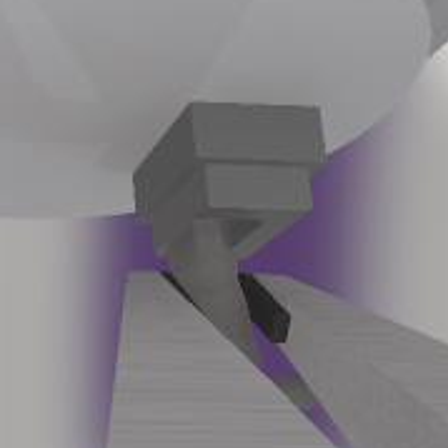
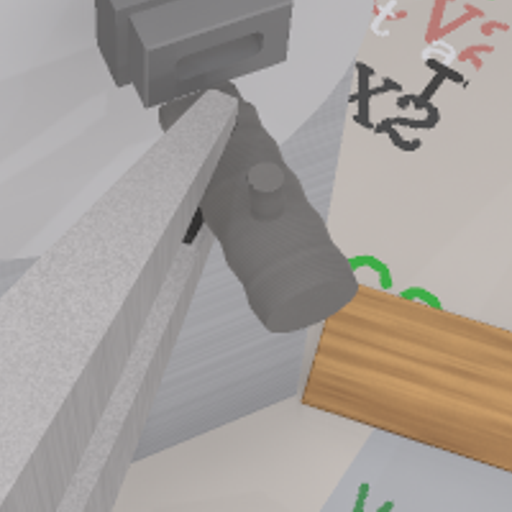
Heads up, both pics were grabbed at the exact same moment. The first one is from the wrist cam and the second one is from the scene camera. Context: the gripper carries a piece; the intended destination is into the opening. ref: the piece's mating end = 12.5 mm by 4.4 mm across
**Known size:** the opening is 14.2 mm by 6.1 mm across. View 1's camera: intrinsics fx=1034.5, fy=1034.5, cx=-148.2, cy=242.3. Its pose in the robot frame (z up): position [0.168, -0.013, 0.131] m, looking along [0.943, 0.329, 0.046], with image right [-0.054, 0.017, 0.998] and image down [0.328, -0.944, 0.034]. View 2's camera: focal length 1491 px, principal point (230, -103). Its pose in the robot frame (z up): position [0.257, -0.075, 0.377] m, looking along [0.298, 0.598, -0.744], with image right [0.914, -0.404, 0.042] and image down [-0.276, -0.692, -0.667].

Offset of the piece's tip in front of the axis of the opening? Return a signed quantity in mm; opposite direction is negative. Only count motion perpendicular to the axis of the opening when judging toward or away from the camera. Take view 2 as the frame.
-6.2

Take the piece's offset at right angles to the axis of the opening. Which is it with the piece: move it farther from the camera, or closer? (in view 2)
Move it closer to the camera, 6.2 mm.

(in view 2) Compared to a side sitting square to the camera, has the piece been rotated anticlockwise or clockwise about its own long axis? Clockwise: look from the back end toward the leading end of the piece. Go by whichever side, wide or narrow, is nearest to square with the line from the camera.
Clockwise

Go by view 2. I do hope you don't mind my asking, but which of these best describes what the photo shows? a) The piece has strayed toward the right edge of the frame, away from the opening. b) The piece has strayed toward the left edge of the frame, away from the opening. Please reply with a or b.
b

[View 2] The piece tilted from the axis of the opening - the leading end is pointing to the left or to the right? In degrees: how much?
Left, 2°

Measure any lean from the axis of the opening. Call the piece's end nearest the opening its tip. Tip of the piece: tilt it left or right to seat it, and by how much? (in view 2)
Right by 2°

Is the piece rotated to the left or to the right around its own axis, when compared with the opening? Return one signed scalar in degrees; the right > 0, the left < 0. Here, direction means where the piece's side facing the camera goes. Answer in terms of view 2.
-1

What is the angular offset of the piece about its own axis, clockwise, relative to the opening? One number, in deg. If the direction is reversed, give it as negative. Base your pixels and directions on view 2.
-1

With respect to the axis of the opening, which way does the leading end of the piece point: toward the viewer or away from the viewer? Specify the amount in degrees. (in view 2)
Away, 8°

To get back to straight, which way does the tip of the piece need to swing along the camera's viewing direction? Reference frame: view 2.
Toward the camera
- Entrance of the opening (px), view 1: (228, 235)
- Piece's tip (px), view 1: (190, 232)
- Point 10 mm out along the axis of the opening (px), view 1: (235, 297)
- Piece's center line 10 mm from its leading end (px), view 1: (205, 295)
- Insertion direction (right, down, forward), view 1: [0.02, -0.94, 0.33]
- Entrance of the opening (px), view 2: (219, 56)
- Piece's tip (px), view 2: (195, 101)
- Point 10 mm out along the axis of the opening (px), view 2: (247, 108)
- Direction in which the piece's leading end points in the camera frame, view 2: [-0.41, -0.59, 0.70]
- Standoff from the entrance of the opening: 1.3 mm
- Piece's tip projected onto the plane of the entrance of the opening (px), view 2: (192, 94)
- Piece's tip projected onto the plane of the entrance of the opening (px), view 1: (189, 224)

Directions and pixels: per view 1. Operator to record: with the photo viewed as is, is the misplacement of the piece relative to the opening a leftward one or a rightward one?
Leftward

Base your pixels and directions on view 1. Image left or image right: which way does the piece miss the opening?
Image left
